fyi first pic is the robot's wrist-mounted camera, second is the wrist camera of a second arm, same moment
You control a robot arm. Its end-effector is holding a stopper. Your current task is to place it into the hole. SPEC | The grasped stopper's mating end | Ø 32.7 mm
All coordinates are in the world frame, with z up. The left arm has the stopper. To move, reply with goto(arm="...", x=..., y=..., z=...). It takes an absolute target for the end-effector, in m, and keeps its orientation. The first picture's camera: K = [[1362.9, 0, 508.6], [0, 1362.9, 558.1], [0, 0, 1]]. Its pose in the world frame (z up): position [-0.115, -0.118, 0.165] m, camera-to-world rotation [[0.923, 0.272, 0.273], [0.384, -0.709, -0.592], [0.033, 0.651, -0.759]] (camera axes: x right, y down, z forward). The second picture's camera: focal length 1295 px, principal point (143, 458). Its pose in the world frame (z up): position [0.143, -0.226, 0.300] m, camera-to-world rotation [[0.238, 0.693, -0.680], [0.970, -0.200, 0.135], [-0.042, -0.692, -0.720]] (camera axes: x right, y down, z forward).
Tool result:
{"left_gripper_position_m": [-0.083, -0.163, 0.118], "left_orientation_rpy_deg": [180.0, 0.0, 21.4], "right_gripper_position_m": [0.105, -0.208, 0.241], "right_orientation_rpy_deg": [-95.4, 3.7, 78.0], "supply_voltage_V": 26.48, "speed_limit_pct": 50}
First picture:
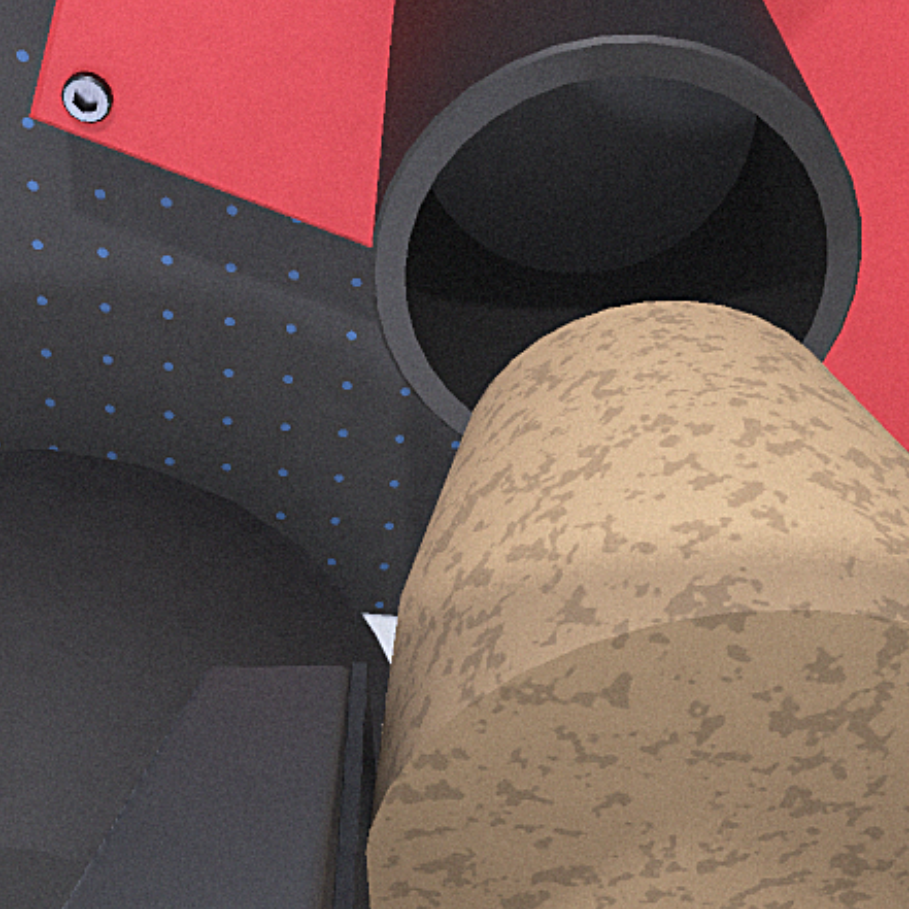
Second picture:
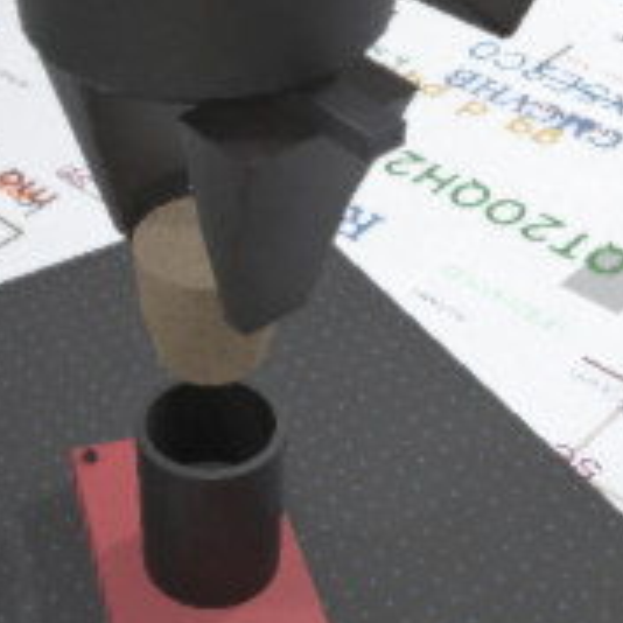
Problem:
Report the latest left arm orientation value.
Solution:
[180.0, 0.0, 21.4]
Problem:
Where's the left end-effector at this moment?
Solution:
[-0.083, -0.163, 0.118]
